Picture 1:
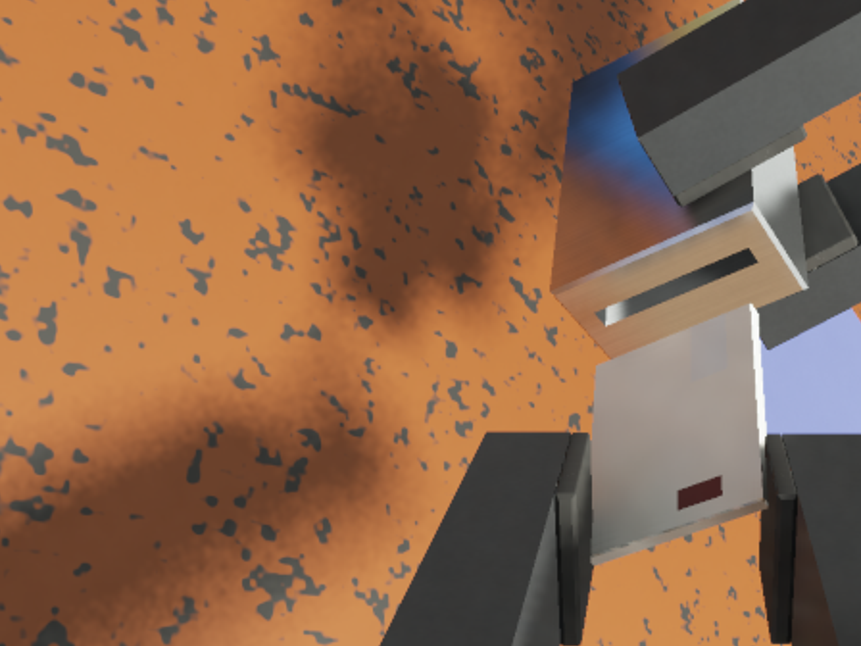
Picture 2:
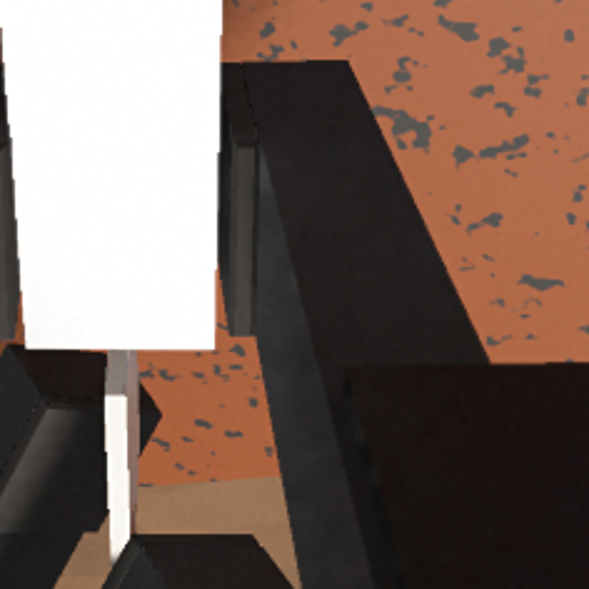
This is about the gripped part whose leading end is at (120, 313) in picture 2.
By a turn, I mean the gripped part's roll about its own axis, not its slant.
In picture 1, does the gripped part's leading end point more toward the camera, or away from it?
Away
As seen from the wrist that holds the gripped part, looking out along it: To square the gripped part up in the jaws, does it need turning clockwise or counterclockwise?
Clockwise
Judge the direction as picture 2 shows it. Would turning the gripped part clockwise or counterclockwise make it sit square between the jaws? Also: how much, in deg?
30 degrees counterclockwise
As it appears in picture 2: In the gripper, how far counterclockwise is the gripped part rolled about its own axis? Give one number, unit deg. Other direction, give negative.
-30
